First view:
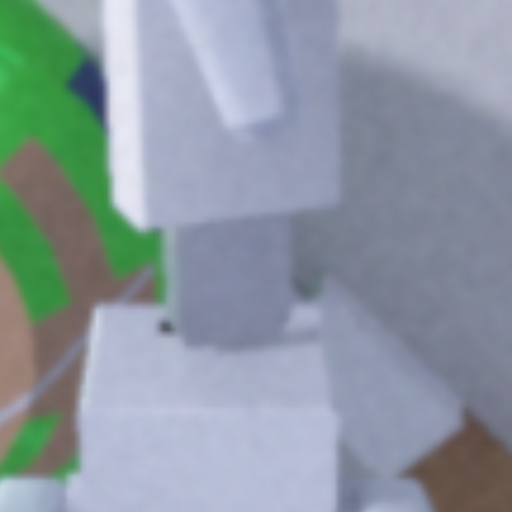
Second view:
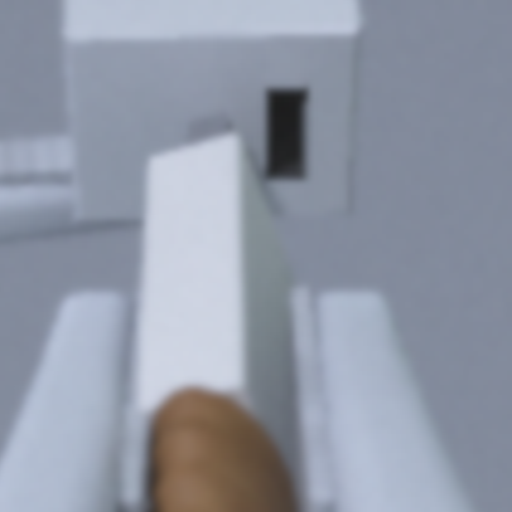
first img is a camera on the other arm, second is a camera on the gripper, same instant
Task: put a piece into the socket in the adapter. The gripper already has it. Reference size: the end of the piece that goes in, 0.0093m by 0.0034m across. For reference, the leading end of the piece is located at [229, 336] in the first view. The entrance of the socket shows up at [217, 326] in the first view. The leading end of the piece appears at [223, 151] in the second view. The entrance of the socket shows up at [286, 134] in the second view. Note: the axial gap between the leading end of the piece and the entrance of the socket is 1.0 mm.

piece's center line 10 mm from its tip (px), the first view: [226, 215]
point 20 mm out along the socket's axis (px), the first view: [217, 83]
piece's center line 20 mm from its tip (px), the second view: [224, 290]
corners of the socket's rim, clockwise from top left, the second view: [265, 87], [308, 86], [305, 179], [264, 181]
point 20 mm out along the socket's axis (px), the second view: [300, 276]
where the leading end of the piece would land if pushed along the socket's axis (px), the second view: [223, 145]
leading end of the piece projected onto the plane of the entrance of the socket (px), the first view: [229, 348]
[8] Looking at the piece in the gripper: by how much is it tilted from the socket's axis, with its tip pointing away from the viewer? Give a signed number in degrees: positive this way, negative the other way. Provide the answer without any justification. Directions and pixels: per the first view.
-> 1.8
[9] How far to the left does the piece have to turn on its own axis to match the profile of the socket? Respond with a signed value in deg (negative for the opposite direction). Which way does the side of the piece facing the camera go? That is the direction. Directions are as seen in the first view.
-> 18.1
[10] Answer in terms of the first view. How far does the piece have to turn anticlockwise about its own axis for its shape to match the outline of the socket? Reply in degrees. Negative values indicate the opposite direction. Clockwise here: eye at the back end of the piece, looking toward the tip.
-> -18.1
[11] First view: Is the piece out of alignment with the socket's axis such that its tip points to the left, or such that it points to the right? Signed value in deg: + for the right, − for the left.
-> 1.5
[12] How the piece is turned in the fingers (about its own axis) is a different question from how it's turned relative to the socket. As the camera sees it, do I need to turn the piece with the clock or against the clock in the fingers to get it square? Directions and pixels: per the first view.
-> with
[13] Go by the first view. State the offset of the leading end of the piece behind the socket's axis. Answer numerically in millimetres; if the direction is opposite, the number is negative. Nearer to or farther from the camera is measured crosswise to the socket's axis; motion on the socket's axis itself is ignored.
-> -5.4
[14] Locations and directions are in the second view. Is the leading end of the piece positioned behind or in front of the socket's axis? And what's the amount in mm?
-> 0.5 mm behind
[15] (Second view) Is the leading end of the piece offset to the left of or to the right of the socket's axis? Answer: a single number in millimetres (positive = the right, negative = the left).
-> -5.5
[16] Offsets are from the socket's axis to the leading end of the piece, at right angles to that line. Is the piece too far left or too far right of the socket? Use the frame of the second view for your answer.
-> left
